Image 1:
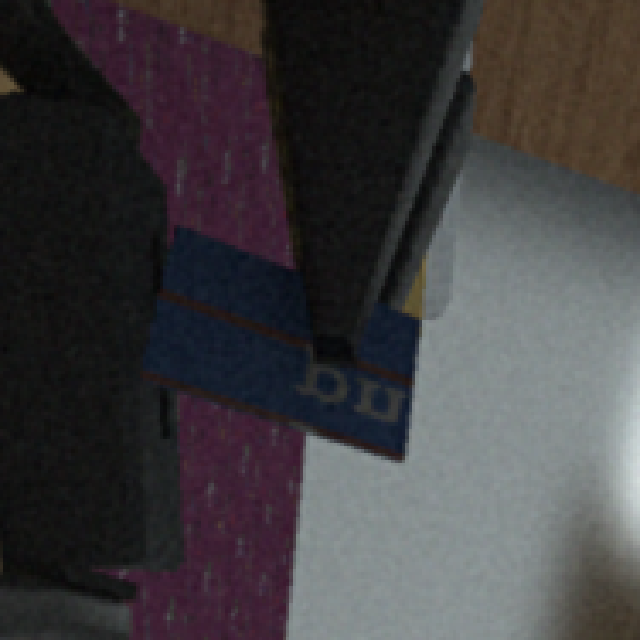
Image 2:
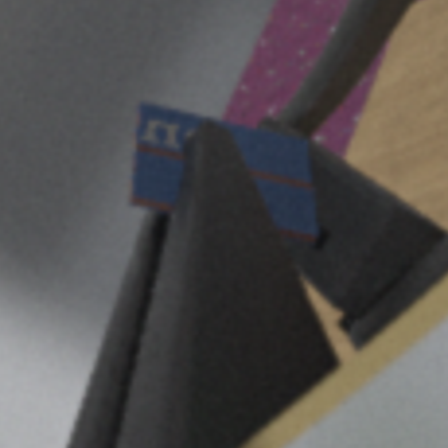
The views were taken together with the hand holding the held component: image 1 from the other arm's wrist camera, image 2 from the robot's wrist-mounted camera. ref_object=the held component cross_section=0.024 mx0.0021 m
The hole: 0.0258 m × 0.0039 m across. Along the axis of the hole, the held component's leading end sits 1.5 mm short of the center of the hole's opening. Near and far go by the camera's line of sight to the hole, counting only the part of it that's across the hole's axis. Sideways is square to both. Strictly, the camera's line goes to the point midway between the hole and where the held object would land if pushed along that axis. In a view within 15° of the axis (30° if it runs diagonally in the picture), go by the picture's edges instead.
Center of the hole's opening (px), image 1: (160, 337)
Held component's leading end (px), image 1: (158, 299)
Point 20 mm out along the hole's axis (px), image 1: (321, 350)
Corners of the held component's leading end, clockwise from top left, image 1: (176, 223), (174, 235), (139, 380), (140, 369)
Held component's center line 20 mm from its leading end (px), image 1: (323, 358)
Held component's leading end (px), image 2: (310, 190)
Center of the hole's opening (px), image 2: (293, 215)
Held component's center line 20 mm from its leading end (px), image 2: (202, 165)
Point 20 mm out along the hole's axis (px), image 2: (203, 174)
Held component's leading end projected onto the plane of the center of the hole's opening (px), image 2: (317, 193)
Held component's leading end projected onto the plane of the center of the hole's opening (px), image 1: (144, 298)

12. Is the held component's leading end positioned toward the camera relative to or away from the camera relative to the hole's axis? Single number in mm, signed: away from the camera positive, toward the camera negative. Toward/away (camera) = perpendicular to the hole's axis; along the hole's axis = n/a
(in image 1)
-5.0

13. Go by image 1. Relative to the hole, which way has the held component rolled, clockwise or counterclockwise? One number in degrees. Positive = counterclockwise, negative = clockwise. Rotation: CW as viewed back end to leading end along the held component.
-29

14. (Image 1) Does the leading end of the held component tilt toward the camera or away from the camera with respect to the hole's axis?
Toward

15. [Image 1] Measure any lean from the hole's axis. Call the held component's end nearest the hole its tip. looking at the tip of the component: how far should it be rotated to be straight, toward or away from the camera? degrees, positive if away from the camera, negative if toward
+11°

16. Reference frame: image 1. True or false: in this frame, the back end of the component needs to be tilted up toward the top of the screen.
True

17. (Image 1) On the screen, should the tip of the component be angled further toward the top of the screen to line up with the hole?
No

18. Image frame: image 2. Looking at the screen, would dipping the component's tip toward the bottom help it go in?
Yes

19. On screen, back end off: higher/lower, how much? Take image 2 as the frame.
Lower, 12°

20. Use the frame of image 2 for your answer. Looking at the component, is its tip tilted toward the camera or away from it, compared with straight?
toward

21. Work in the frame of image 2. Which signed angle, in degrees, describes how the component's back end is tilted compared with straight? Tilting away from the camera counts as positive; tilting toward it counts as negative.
+15°
